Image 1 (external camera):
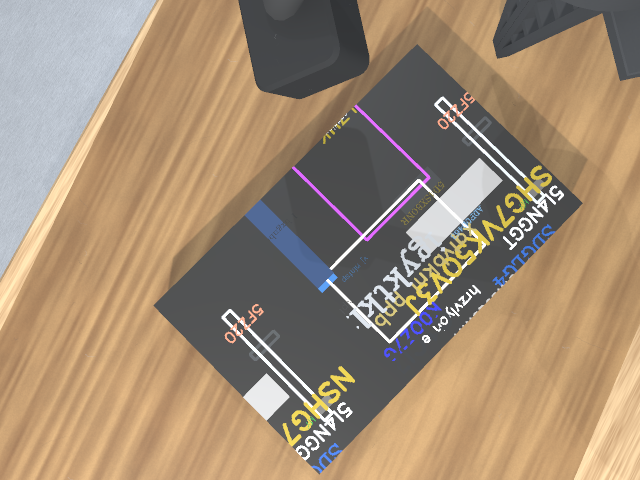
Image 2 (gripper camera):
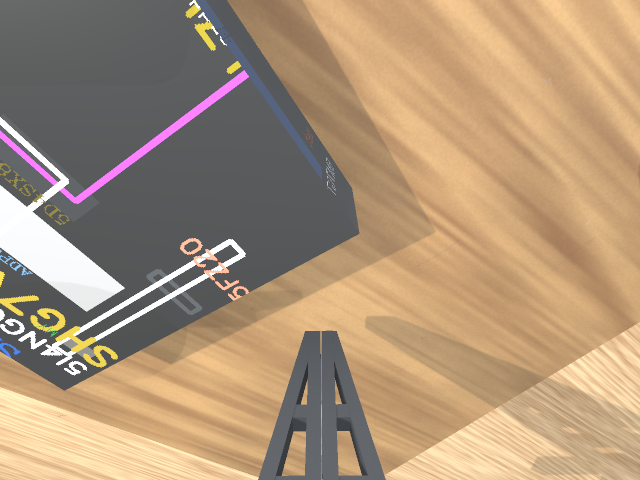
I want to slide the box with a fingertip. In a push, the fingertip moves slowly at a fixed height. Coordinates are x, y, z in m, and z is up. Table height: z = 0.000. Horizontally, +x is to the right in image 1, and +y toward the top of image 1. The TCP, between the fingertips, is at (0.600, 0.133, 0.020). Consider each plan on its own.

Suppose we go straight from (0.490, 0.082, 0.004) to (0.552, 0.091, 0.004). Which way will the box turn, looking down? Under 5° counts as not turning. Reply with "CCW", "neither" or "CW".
CW

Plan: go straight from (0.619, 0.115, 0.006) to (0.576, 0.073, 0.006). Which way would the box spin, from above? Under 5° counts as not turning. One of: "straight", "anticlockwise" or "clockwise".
straight

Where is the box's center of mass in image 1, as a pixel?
(367, 255)

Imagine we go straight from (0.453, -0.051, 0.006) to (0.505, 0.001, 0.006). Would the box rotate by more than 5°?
No

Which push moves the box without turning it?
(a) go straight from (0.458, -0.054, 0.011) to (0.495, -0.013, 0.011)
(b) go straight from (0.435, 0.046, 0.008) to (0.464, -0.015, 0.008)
(a)

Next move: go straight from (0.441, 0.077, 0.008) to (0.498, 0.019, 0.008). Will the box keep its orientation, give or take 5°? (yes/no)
no
